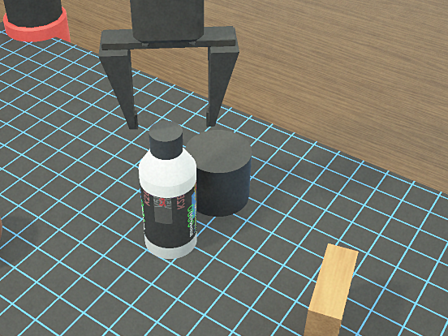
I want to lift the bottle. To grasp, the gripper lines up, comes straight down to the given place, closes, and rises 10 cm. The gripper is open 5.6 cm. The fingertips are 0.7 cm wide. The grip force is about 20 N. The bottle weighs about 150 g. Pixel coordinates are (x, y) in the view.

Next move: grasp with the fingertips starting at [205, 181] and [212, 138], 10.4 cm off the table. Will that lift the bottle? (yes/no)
no
